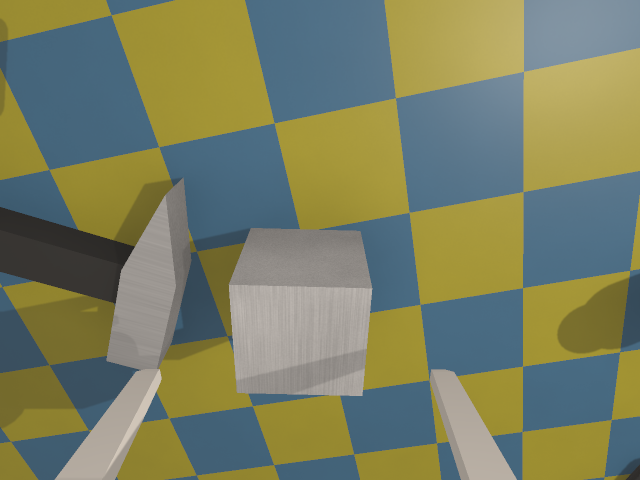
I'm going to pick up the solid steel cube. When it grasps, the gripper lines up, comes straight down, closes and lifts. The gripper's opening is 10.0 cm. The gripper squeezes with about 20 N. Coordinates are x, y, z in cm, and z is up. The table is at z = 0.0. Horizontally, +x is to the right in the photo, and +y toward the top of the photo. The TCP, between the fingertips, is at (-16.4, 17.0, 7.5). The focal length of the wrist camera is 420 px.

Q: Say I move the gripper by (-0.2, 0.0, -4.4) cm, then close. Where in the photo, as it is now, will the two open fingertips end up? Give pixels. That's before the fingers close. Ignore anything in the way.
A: (190, 307) and (404, 307)

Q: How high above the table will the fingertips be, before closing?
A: 3.1 cm

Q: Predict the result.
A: It's held firmly, and lifts cleanly.
